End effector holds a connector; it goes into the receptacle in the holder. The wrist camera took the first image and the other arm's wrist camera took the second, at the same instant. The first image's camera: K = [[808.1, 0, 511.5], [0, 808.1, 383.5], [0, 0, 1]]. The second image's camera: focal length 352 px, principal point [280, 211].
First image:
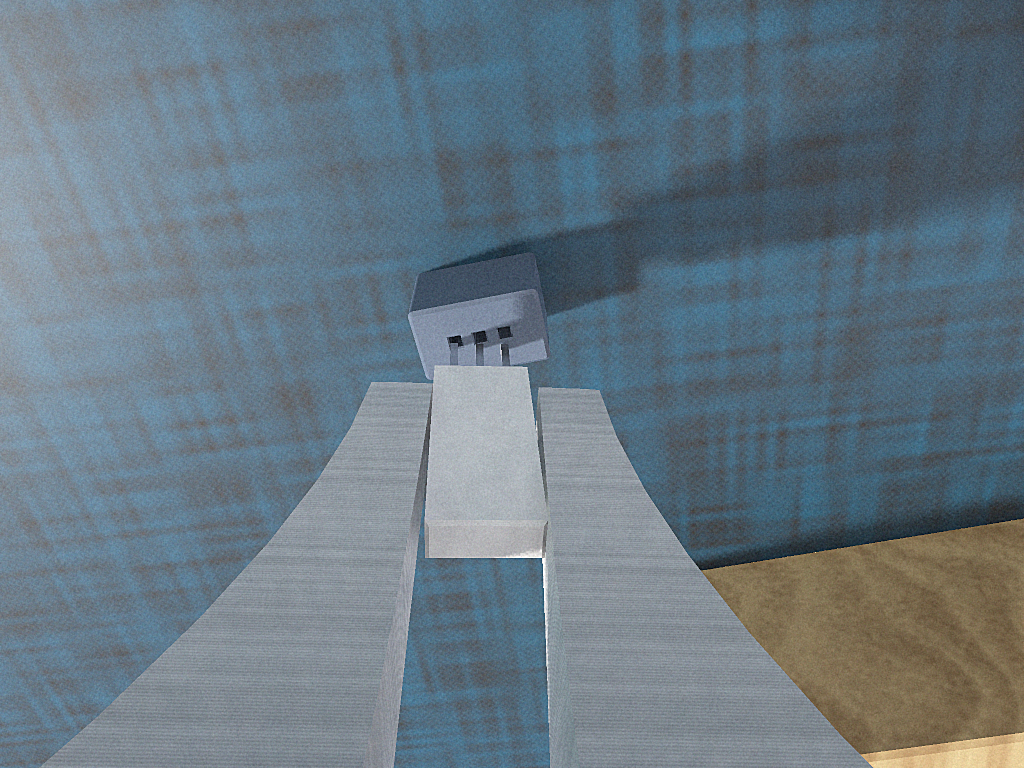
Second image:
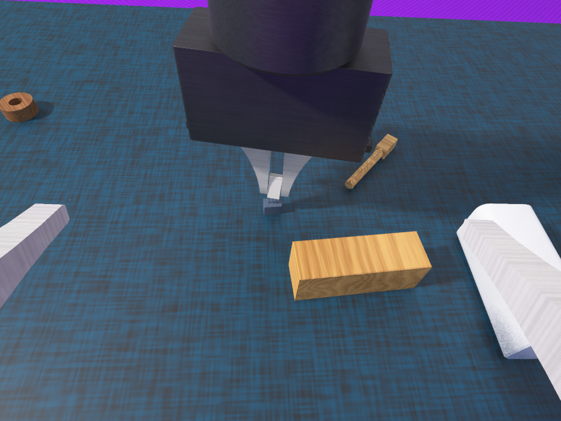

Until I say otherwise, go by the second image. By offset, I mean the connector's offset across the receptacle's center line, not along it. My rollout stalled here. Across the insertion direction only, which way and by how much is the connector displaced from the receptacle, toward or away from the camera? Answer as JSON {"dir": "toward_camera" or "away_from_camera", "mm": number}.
{"dir": "toward_camera", "mm": 1}

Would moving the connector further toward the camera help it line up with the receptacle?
No

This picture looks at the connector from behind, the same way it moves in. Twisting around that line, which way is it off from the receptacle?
Clockwise.

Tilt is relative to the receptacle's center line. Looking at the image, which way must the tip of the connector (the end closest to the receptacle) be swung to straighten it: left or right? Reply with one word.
right
